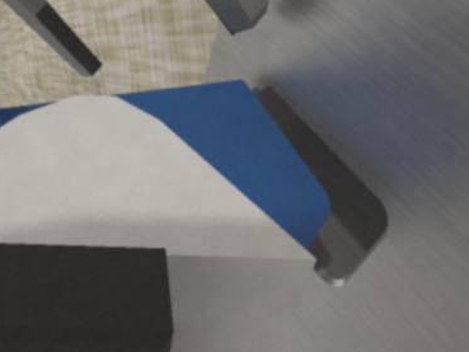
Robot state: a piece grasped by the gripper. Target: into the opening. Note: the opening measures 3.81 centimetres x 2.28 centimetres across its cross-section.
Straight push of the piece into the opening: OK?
Not yet. Tilt the piece's tail end 7° down in the image and 3° closer to the camera, pivoting on its tip. Move the piece 4.2 mm down in the image and 1.6 mm closer to the camera. Then slide it straight in.

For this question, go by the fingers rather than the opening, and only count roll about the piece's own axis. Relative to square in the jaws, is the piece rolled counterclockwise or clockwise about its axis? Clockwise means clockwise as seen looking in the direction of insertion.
Clockwise
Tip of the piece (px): [263, 171]
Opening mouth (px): [296, 183]
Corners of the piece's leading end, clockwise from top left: [238, 72], [336, 206], [289, 275], [212, 147]
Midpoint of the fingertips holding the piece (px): [94, 188]
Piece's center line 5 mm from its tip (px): [241, 175]
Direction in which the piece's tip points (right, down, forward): [0.95, -0.17, 0.26]
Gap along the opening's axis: 5.3 mm
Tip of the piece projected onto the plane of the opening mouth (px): [284, 165]
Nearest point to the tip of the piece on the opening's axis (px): [275, 190]
